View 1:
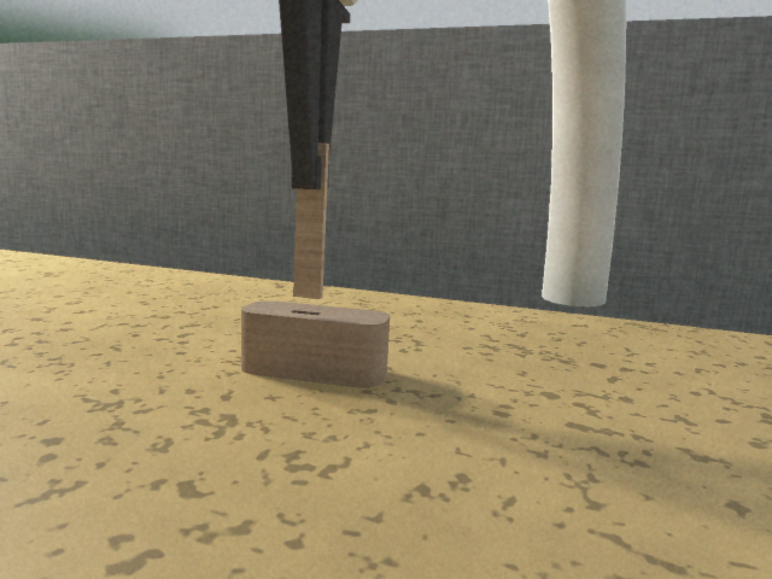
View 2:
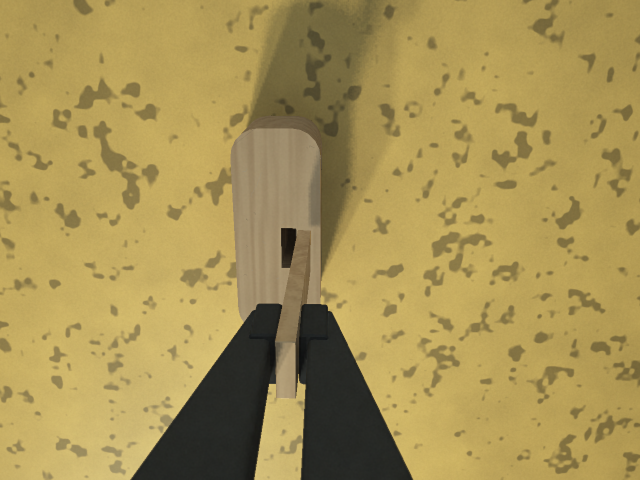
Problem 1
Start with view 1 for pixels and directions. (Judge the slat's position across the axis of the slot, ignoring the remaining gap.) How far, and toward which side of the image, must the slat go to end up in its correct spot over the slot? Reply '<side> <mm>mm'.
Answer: left 1mm

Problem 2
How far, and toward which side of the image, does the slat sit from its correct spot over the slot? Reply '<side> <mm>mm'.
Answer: right 1mm

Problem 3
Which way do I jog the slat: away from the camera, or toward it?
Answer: away
